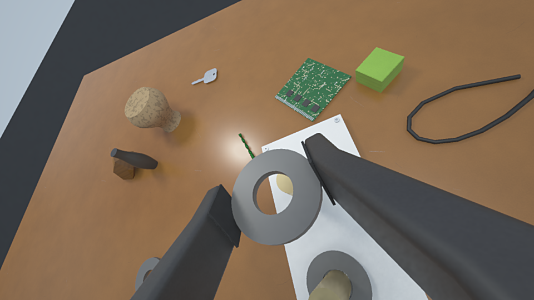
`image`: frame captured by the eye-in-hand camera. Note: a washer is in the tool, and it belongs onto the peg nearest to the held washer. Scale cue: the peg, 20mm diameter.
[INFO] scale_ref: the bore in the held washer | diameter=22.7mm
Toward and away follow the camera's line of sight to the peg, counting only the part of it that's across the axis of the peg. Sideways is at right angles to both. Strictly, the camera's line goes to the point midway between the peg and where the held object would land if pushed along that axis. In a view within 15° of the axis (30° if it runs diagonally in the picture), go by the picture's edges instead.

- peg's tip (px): [289, 179]
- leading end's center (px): [275, 194]
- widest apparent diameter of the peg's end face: 28 px
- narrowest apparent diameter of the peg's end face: 26 px
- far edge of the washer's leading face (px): [244, 176]
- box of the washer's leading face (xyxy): [236, 152, 322, 245]
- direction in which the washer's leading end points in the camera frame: [0.43, 0.44, 0.79]
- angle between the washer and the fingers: 55°
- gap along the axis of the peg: 37.1 mm
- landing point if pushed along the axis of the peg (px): [296, 202]

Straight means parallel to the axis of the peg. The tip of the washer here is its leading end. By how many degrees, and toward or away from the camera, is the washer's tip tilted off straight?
5 degrees, toward the camera.

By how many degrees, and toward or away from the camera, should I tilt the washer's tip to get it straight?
5 degrees, away from the camera.

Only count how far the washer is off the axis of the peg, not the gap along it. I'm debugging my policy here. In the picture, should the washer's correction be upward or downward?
Upward

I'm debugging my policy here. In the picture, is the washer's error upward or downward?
Downward

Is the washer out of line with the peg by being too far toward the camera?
Yes

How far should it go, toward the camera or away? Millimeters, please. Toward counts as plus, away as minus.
-12.2 mm
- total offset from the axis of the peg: 17.1 mm
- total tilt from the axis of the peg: 7°
